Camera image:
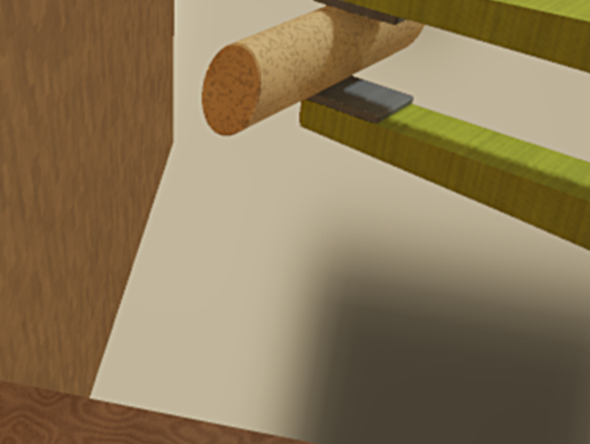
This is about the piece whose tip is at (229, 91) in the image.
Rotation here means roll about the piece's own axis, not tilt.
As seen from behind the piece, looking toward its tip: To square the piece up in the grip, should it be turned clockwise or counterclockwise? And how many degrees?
14° clockwise
